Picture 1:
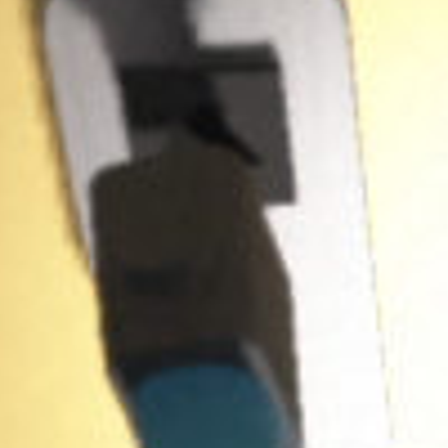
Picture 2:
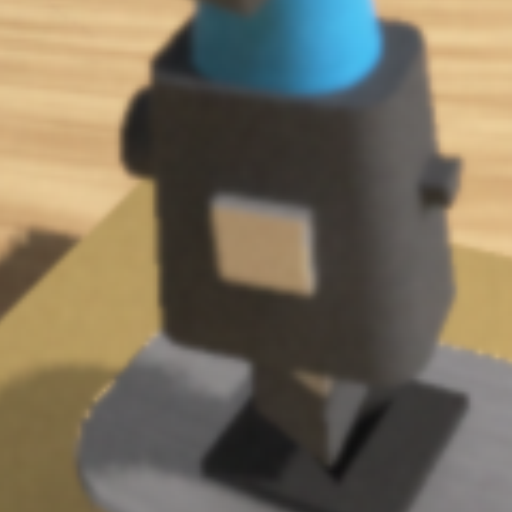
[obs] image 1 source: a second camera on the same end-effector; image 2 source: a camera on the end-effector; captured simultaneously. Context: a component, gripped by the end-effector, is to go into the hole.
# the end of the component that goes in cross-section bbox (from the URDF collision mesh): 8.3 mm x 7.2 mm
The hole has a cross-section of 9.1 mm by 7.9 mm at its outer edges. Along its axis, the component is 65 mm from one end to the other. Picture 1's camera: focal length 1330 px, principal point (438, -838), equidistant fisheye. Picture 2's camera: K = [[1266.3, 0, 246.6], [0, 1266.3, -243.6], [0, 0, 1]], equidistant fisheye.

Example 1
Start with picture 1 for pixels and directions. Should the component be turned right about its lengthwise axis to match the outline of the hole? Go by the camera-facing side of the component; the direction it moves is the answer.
Yes
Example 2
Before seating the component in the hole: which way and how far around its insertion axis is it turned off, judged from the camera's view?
counterclockwise 9°
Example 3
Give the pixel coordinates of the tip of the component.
(187, 160)
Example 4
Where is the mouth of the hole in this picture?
(208, 144)
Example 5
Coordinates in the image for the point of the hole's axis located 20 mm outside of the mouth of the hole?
(202, 293)
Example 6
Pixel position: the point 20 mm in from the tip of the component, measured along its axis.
(198, 313)
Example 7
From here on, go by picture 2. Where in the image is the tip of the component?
(318, 422)
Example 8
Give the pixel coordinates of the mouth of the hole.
(335, 430)
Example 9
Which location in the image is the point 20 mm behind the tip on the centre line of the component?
(299, 204)
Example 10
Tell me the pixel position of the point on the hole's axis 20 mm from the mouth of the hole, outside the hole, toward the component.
(309, 234)
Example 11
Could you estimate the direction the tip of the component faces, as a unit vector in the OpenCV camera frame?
[0.09, 0.95, 0.29]
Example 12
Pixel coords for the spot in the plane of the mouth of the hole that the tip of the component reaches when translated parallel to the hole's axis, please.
(321, 445)
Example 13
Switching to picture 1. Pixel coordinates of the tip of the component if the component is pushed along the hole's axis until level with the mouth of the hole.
(188, 143)
